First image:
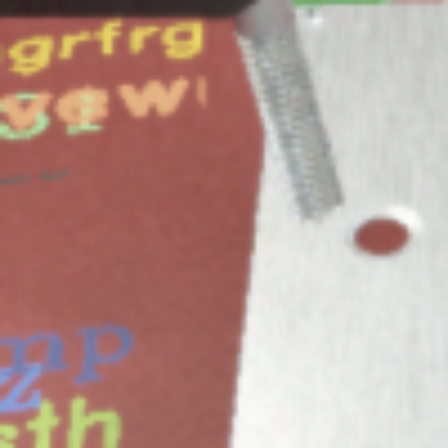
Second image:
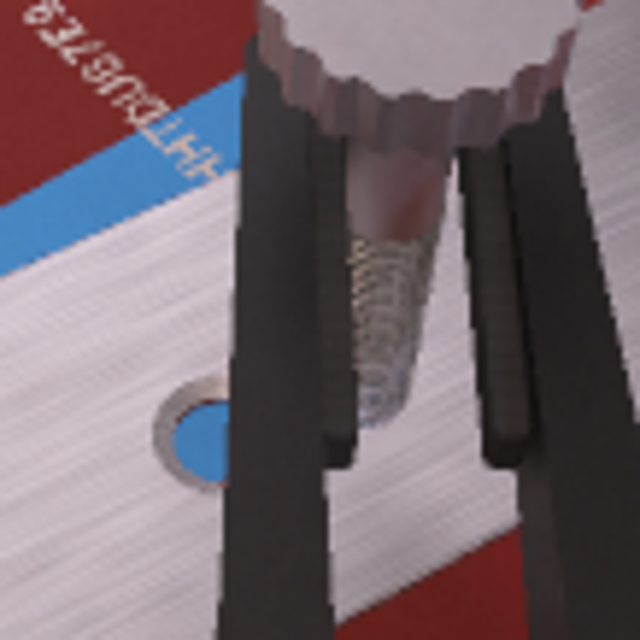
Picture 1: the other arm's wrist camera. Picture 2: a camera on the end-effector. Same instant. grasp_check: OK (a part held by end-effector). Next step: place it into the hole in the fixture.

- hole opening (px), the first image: (382, 231)
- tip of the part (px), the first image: (317, 206)
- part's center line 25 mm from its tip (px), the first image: (272, 46)
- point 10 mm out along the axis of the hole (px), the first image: (376, 179)
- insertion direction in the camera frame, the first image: [0.00, 0.68, 0.73]
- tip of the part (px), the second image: (360, 385)
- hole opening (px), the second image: (224, 434)
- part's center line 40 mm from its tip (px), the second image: (402, 97)
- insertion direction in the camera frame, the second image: [0.00, 0.69, 0.72]
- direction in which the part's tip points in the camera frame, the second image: [0.03, 0.57, 0.82]
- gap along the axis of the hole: 11.3 mm
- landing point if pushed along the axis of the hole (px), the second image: (347, 467)
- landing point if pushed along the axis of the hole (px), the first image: (327, 266)
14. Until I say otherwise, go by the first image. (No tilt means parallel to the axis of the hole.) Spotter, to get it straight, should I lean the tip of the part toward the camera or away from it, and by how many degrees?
Away from the camera, 7°
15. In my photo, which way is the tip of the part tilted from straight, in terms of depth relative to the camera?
Toward the camera
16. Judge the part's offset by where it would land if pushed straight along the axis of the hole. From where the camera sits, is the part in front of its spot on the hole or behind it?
in front
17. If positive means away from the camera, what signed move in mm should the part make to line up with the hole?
+5.9 mm
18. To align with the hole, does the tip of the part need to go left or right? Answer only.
right
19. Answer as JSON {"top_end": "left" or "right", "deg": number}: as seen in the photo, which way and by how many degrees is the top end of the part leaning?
{"top_end": "left", "deg": 6}
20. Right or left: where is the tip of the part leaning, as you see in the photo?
right
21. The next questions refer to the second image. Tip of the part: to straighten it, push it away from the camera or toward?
Toward
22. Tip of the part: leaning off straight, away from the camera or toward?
Away
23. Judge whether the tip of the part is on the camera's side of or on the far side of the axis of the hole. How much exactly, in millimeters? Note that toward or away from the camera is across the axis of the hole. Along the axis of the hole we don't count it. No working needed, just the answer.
camera's side, 1.7 mm
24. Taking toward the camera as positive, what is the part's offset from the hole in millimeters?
1.7 mm
